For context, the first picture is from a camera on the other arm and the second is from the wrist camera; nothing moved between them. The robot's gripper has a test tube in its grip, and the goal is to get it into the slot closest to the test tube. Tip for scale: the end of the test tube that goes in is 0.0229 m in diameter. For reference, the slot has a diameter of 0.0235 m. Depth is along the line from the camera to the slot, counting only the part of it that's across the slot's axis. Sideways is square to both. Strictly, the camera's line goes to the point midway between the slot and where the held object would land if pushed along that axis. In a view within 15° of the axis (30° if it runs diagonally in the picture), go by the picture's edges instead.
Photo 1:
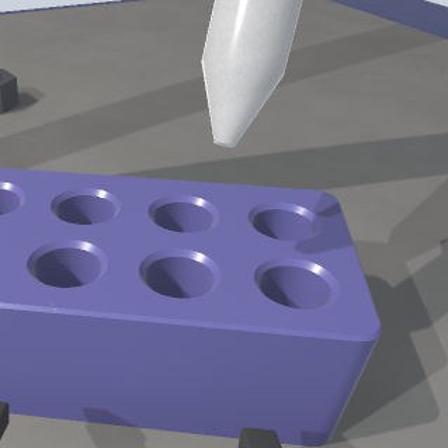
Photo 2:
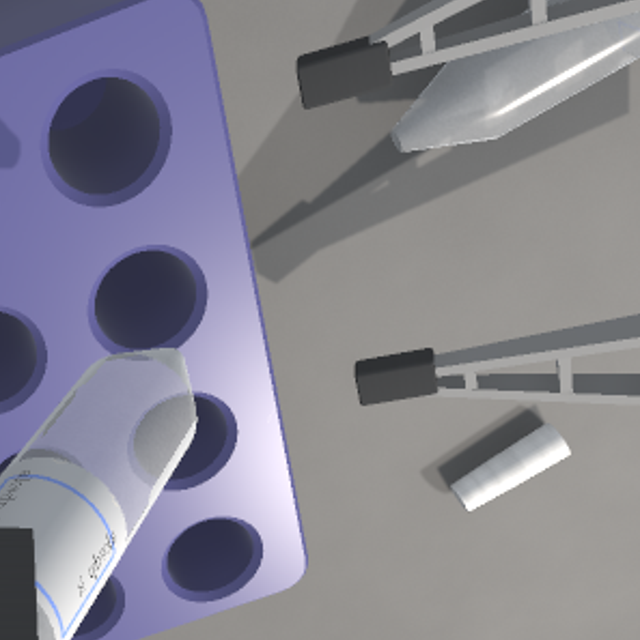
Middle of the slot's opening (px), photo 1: [179, 272]
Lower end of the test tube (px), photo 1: [224, 144]
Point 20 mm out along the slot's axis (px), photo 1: [186, 219]
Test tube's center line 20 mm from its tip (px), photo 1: [241, 70]
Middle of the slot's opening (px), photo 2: [147, 304]
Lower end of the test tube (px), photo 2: [170, 361]
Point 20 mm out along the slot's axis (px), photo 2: [171, 341]
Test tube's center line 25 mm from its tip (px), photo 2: [126, 423]
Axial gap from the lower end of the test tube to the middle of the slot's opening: 4.25 cm
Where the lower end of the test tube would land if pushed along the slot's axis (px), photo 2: [119, 277]
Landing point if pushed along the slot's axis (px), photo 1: [205, 266]

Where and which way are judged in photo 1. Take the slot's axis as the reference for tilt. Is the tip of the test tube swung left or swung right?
It's swung left.

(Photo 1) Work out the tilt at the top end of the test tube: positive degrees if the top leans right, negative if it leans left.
+5°

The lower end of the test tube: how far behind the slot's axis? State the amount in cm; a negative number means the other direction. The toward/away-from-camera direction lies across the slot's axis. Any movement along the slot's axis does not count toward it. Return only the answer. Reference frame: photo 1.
0.50

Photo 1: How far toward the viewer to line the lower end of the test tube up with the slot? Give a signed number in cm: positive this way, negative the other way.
0.50

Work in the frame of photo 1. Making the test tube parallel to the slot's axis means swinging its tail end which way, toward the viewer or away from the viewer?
Toward

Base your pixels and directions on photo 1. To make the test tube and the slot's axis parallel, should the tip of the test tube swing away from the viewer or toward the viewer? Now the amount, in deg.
33° away

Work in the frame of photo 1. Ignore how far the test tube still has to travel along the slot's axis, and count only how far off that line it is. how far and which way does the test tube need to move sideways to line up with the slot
8.1 mm left

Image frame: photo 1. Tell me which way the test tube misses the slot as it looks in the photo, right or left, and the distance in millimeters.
Right, 8.1 millimeters

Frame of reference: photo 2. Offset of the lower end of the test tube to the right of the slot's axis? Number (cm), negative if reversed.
-0.21

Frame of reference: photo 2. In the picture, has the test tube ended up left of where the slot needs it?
Yes
